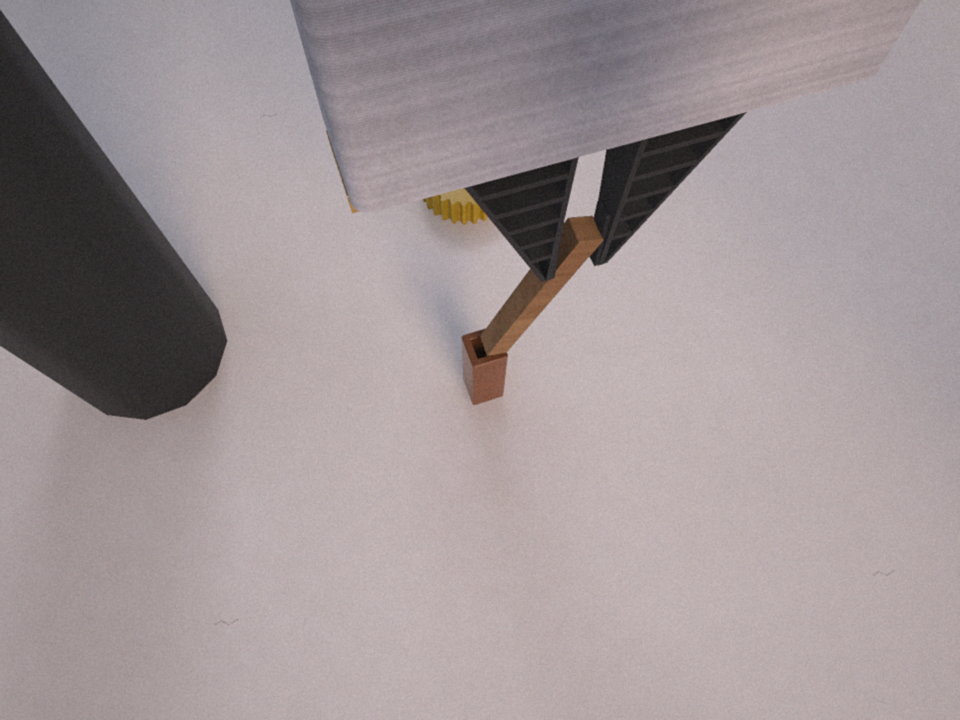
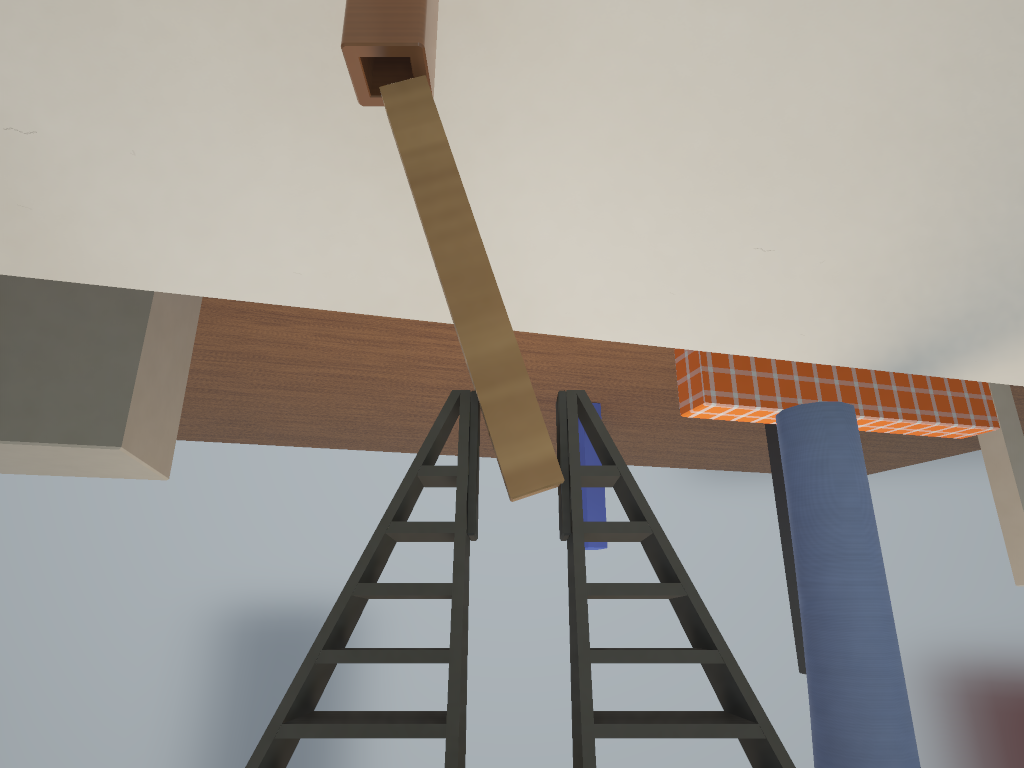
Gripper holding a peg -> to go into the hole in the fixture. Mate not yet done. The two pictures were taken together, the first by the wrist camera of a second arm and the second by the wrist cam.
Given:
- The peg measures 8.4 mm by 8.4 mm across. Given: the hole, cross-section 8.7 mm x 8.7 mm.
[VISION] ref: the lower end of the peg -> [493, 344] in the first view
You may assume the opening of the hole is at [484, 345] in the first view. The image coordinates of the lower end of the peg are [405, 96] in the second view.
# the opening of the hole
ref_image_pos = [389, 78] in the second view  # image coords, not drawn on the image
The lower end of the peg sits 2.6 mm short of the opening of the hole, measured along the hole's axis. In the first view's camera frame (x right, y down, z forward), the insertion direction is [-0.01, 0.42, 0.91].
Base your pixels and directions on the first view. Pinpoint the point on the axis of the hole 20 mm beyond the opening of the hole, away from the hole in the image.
[485, 321]

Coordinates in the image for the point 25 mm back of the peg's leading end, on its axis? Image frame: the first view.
[518, 313]

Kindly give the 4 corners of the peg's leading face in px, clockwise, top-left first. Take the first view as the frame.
[479, 336], [499, 333], [506, 352], [486, 356]

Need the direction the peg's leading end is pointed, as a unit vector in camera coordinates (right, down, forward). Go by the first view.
[-0.33, 0.41, 0.85]

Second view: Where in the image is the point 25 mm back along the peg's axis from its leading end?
[444, 213]

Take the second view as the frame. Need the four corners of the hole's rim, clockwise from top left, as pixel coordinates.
[359, 58], [409, 58], [416, 96], [370, 96]

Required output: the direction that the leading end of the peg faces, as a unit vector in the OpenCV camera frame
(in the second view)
[-0.31, -0.92, 0.23]

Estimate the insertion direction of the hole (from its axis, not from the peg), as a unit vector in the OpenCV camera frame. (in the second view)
[0.00, -0.95, 0.32]

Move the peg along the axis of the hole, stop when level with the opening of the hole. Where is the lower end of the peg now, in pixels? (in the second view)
[406, 85]

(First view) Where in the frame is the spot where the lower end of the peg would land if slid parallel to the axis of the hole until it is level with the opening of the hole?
[493, 347]

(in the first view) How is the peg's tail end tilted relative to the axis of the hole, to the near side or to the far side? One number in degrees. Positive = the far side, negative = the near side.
2

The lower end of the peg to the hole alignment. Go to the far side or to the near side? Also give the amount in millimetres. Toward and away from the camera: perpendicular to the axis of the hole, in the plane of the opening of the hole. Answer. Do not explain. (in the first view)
0.5 mm to the far side

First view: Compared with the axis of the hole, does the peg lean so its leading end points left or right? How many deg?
19° left

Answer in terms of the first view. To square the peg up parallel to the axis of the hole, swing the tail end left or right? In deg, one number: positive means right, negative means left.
-19

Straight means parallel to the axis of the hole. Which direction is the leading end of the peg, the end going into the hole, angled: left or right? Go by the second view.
left

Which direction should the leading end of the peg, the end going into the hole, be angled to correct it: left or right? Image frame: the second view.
right
